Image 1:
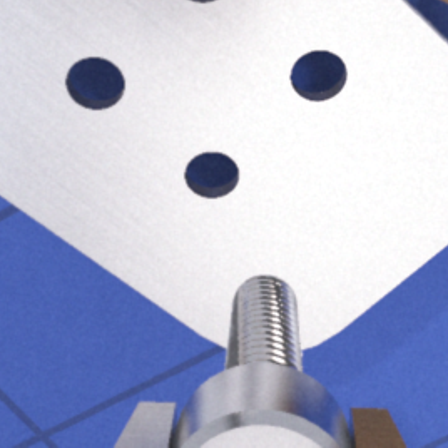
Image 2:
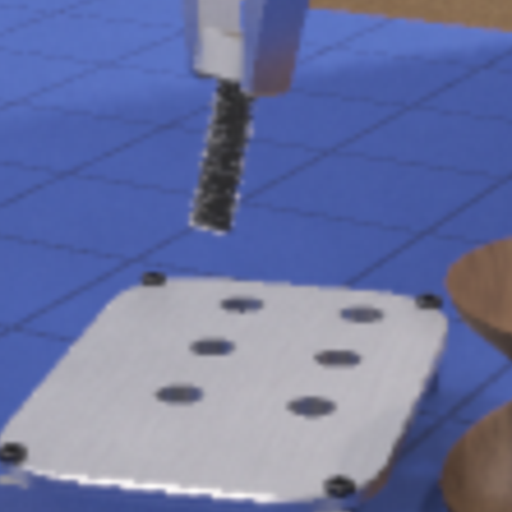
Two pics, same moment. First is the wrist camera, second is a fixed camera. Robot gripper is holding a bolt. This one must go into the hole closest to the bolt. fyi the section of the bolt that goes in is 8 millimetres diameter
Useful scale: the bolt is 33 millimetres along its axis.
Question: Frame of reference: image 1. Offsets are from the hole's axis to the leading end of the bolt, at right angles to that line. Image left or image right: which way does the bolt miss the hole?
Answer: Image right
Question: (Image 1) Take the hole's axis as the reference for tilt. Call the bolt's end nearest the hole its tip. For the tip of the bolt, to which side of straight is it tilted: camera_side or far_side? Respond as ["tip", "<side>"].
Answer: ["tip", "far_side"]
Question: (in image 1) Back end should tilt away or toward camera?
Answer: away
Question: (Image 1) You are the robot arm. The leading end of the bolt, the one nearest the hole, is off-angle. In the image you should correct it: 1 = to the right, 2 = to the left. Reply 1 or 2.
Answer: 2
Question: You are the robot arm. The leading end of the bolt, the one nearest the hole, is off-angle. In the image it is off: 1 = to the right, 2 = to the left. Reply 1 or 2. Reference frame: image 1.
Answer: 1
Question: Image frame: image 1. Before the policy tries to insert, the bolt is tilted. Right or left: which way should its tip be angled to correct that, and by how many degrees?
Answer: Left, 3 degrees
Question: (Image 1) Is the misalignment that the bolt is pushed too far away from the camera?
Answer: No
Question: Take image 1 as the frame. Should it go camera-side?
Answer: No.
